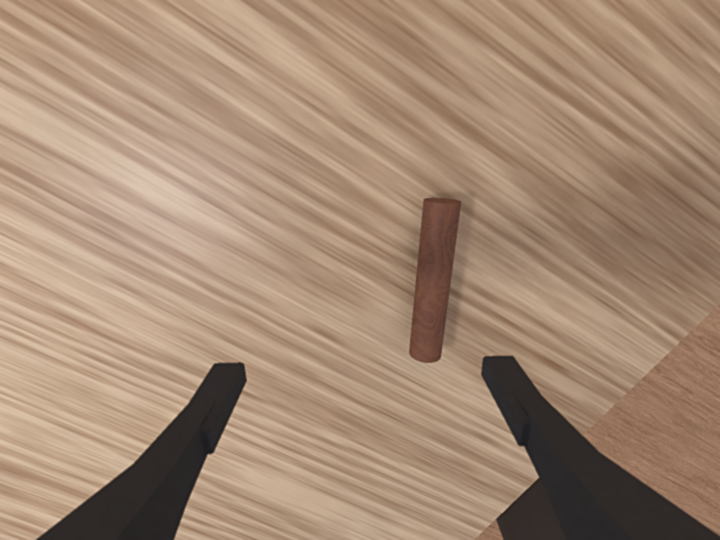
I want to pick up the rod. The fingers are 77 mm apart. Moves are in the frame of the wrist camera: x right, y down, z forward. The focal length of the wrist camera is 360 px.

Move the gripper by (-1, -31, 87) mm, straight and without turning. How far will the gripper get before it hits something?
About 80 mm
